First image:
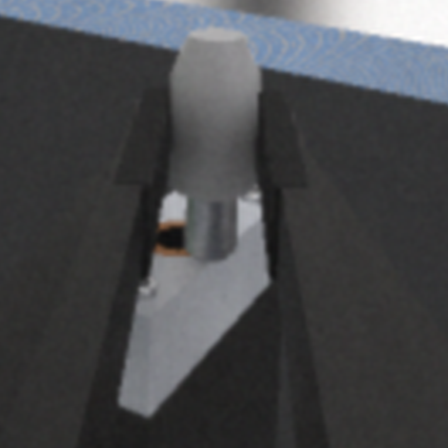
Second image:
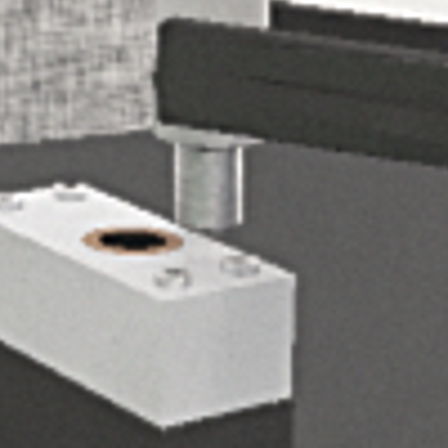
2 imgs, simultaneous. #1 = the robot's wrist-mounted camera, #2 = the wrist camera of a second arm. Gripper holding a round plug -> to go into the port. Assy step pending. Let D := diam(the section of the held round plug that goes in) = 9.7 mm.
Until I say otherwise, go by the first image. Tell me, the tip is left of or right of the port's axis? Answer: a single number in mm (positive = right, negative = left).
6

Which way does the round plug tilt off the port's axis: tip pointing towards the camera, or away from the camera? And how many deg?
0°

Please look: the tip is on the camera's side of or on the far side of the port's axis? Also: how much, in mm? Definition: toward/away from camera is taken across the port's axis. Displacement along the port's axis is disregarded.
9 mm to the camera's side

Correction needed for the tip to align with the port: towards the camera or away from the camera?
away

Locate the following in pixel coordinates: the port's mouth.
[178, 237]

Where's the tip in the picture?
[210, 253]

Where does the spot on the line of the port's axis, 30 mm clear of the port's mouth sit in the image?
[182, 91]

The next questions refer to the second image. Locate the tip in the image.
[207, 228]

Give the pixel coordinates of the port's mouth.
[132, 240]

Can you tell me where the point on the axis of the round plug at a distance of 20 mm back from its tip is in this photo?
[209, 91]

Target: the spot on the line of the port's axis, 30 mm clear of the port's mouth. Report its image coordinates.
[133, 30]

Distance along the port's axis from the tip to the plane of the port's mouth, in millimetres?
2 mm

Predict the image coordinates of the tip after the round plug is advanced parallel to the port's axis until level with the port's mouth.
[207, 239]

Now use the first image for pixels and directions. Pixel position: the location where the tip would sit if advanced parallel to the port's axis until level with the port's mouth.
[210, 261]
